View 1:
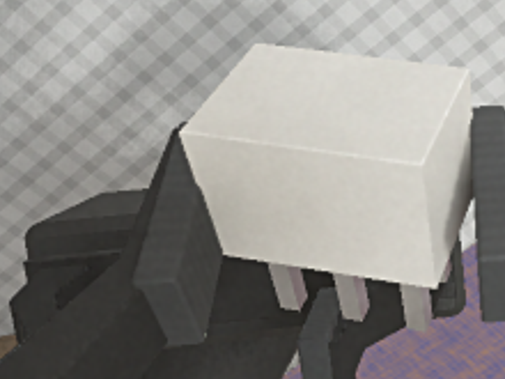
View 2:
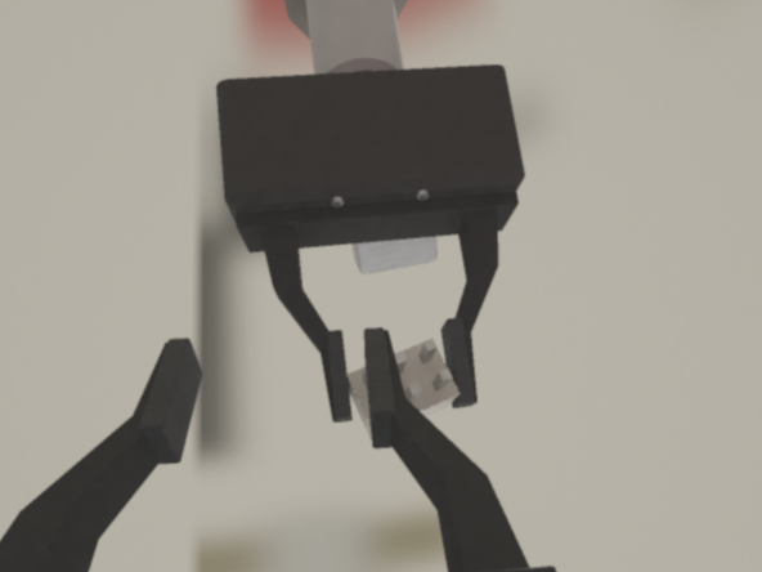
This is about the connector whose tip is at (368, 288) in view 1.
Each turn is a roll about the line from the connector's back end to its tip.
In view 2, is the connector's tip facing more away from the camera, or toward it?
toward
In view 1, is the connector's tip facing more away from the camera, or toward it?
away
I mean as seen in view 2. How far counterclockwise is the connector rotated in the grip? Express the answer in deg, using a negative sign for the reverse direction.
17
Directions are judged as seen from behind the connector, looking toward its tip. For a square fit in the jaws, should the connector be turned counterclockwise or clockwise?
counterclockwise
